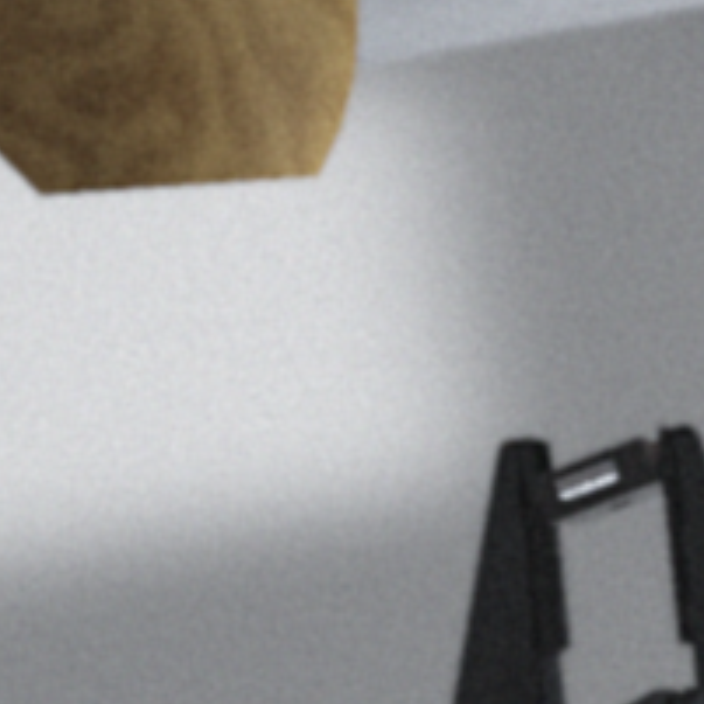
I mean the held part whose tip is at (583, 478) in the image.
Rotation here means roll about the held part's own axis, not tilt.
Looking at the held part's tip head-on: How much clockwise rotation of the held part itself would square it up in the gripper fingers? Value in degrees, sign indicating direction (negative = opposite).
17
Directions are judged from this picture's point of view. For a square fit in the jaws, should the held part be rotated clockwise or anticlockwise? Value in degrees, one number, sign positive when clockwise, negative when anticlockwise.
17
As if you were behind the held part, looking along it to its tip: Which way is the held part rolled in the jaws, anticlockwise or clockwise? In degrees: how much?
Clockwise, 17 deg
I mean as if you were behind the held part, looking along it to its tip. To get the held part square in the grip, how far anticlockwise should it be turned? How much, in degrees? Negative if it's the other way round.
17
